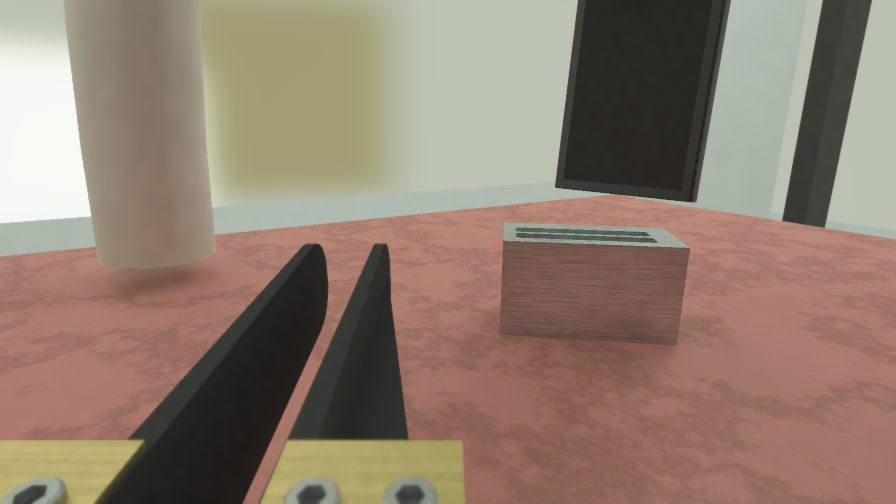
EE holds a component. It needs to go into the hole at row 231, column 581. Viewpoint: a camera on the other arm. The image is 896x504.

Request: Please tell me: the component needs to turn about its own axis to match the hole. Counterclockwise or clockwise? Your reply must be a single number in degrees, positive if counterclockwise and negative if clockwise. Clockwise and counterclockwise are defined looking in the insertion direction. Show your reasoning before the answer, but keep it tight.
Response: Across its lower end, its midline runs from [559, 188] to [692, 202]
Matched to the hole, that would run from [551, 188] to [691, 201]
So it's rolled about 34° clockwise
So: 34

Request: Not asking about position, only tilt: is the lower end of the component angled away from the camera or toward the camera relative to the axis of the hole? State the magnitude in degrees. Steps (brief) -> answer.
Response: If it were straight, the component would be seen about 82° from end-on
It's seen about 89° from end-on
Its upper end leans 89 - 82 = 7° away from the camera, so its lower end points toward the camera
So: Toward, 7 degrees

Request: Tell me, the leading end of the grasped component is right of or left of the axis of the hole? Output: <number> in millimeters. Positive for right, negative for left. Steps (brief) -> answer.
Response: Lower end at [620, 194], hole at [581, 231]
Gap along the axis ≈ 23.6 mm
Pushed straight in, it lands at [615, 239]
Its miss has a component of 35.1 px right
Scale that way ≈ 1.92 px/mm
Offset = 35.1 / 1.92 = 18.3 mm
So: 18.3

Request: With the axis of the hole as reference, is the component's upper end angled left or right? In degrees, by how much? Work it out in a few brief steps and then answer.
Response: Lower end at [620, 194]
50 mm back along its center line: [634, 93]
If it were straight, that would be at [630, 92]
The difference has a component of 5.2 px right
At about 2.15 px/mm, that's 5.2 / 2.15 = 2.4 mm
Its upper end leans asin(2.4 / 50) = 3° that way, so its lower end points left
So: Right, 3 degrees

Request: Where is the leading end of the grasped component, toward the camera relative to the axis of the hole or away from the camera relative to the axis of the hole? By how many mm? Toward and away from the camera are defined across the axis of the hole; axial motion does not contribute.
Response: Unclear from this view: probably between 23.0 mm toward and 11.0 mm toward. I'd look again from closer, or from another side.
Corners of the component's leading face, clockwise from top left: [555, 187], [563, 188], [695, 202], [689, 202]
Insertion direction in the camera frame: [-0.01, 0.97, 0.26]
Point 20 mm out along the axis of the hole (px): [583, 196]
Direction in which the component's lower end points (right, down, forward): [-0.09, 0.98, 0.17]
